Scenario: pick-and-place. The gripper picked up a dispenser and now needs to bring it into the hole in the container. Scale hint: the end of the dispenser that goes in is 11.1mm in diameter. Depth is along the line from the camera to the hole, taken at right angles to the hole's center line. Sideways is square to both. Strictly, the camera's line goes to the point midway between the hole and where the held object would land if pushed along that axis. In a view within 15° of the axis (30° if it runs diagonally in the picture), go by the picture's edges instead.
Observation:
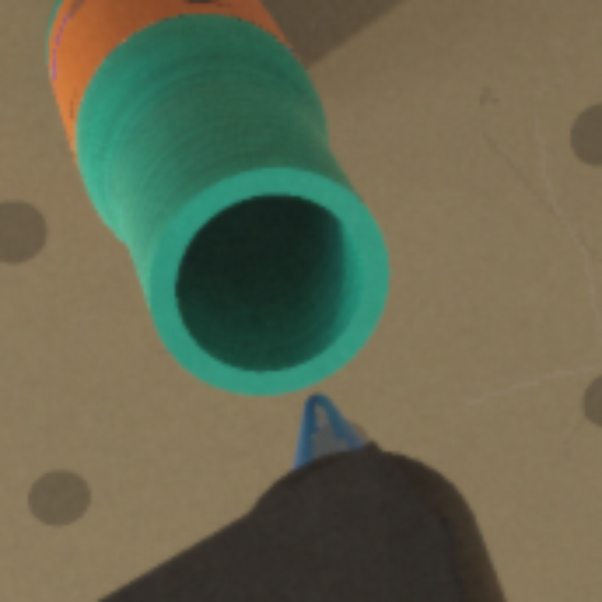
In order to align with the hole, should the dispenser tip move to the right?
Yes
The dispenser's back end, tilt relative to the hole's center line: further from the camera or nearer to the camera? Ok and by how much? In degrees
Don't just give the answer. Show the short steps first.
If it were straight, the dispenser would be seen about 28° from end-on
It's seen about 24° from end-on
Its back end leans 28 - 24 = 4° nearer to the camera, so its leading end points further from the camera
Answer: 4° nearer
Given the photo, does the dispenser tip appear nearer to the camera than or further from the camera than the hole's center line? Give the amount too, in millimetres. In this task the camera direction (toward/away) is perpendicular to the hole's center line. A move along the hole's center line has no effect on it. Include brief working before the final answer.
Leading end at [318, 406], hole at [270, 284]
Gap along the axis ≈ 33.1 mm
Pushed straight in, it lands at [248, 256]
Its miss has a component of 34.5 px nearer to the camera
Scale that way ≈ 9.84 px/mm
Offset = 34.5 / 9.84 = 3.5 mm
Answer: 3.5 mm nearer
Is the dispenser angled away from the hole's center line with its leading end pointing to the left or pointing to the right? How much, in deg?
4° right
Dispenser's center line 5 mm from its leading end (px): [324, 431]
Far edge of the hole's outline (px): [306, 361]
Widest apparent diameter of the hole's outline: 191 px
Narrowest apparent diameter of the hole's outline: 173 px
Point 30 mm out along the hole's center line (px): [335, 420]
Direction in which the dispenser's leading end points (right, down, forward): [-0.07, -0.41, 0.91]
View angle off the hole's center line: 24°
